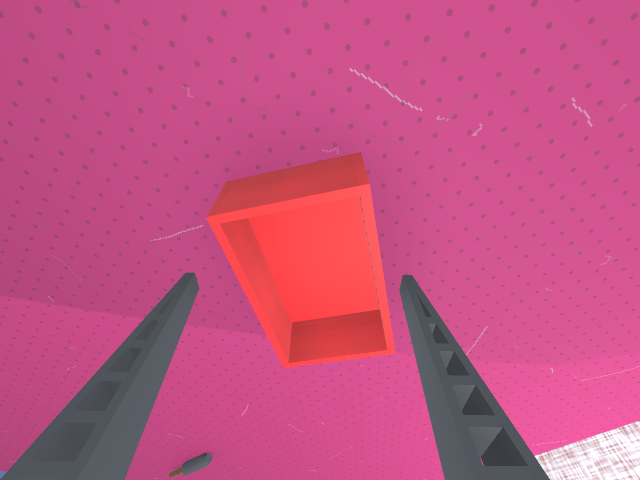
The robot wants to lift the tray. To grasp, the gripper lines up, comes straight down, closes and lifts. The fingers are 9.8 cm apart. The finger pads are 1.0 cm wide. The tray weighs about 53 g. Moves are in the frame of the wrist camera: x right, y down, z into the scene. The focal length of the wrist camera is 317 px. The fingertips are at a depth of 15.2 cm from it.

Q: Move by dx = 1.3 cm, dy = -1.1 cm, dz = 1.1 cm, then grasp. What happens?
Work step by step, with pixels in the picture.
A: Open fingertips: (231, 257) and (421, 258)
Their height above the table: 1.1 cm
Way in: clear.
The fingers overlap it by 2.1 cm from their tips.
Width at the pads: 6.8 cm
Once gripped, the pads press on it about 10° from head-on.
Weight: about 53 g
Center of mass: (317, 268), 0.7 cm horizontally from the middle of where it's gripped
The pads can hold that.
Answer: It's held firmly, and lifts cleanly.

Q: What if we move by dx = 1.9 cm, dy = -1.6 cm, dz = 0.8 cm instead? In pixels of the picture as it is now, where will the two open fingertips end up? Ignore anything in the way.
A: (240, 247) and (434, 249)

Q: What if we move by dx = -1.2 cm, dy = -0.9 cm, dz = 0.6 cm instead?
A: (178, 260) and (374, 262)

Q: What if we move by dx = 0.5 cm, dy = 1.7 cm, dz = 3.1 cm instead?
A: (227, 303) and (396, 304)

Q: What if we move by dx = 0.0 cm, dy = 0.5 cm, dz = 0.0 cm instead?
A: (197, 291) and (400, 293)
